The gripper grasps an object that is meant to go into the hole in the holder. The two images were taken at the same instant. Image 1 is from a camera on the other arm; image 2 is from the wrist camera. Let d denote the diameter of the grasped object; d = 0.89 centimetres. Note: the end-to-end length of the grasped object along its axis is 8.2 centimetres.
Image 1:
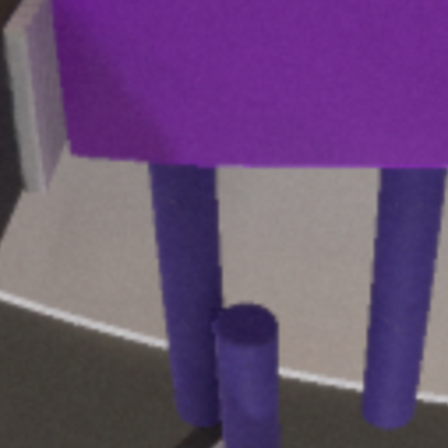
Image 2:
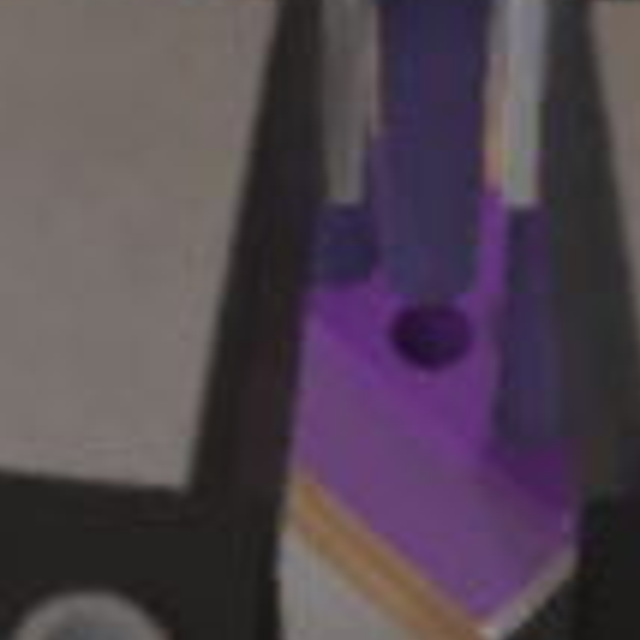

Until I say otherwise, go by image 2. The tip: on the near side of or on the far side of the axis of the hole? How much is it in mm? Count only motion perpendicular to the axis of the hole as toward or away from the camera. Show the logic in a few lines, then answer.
Image 2: tip at (430, 268), hole at (432, 334)
Image 1: tip at (246, 323), hole at (298, 130)
Let g be the gap along the axis, d the offset away from image 2's camera, and s the offset to the right in image 2
s ≈ -0.3 mm
In image 2 it looks 6.3 mm out along the axis: 0.51 g + 0.86 d = 6.3
In image 1 it looks 28.2 mm out along the axis: 0.79 g - 0.44 d - 0.42 s = 28.2
Solving: g = 29.8 mm, d = -10.3 mm
Final answer: 10.3 mm to the near side
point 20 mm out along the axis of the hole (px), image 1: (297, 240)
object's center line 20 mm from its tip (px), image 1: (249, 403)
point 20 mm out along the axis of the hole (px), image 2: (433, 236)
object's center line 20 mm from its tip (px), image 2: (432, 141)
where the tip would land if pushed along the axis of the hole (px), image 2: (428, 413)
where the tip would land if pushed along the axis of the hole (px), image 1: (240, 166)
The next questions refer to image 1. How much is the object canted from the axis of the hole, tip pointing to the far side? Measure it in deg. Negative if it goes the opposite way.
0
